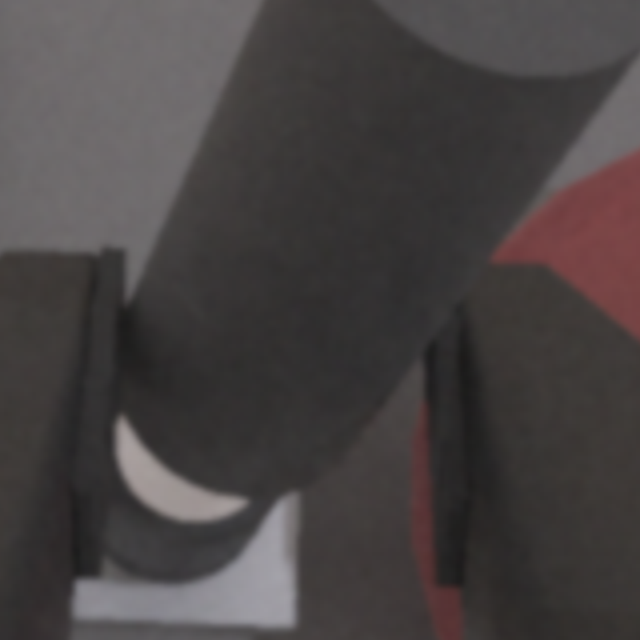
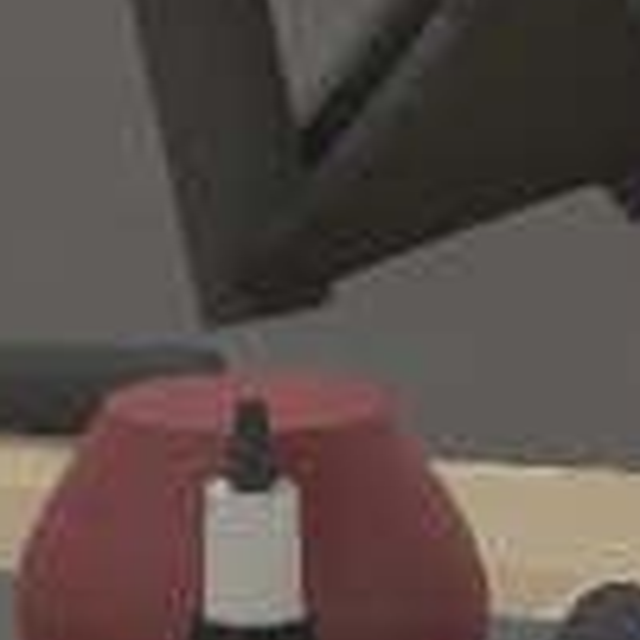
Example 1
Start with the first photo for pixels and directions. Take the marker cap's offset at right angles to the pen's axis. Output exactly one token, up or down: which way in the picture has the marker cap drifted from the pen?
down
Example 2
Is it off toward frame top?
No
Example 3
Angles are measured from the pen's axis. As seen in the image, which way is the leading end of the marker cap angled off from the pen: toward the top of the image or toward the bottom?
bottom
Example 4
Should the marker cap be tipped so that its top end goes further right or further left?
left
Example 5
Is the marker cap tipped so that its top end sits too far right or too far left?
right
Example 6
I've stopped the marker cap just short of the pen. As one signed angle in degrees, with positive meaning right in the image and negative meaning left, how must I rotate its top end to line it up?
-7°
